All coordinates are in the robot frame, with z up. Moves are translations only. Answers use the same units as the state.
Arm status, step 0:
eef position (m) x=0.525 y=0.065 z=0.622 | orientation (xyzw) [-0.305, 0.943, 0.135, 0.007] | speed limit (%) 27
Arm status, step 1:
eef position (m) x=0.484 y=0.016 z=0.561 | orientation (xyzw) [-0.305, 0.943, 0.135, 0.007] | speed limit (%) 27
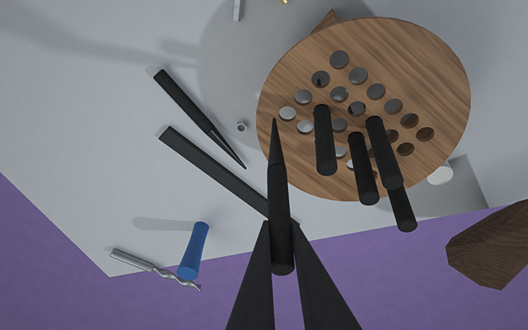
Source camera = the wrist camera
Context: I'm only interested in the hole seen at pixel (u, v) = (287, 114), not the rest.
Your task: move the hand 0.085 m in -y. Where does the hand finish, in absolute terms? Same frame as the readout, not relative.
x=0.484 y=-0.069 z=0.561

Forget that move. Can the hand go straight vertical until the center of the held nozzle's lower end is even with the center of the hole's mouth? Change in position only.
x=0.000 y=0.000 z=-0.005

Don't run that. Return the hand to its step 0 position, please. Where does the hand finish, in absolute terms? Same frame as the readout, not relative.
x=0.525 y=0.065 z=0.622

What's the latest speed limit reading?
27%
